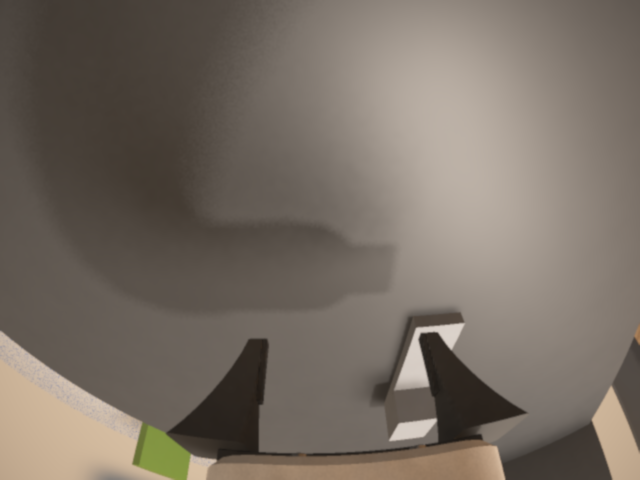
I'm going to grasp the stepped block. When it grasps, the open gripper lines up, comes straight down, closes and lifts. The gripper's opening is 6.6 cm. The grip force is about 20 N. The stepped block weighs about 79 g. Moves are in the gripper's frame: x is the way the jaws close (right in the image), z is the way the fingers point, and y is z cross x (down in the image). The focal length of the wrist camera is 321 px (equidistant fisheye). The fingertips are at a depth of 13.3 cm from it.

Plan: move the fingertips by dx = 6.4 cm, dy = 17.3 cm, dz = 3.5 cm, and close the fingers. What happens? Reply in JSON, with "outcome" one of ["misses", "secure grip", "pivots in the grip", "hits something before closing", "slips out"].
{"outcome": "secure grip"}

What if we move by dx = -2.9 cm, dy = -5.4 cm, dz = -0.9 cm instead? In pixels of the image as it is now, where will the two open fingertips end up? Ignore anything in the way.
(157, 262) and (368, 258)

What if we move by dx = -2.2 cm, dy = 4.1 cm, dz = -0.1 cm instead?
(238, 383) and (361, 383)

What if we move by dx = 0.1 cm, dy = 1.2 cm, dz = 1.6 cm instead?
(276, 327) and (408, 323)

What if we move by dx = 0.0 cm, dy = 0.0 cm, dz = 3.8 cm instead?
(275, 279) and (402, 276)

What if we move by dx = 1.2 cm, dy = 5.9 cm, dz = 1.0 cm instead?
(303, 381) and (412, 375)

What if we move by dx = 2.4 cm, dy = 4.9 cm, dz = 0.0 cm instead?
(324, 389) and (439, 380)
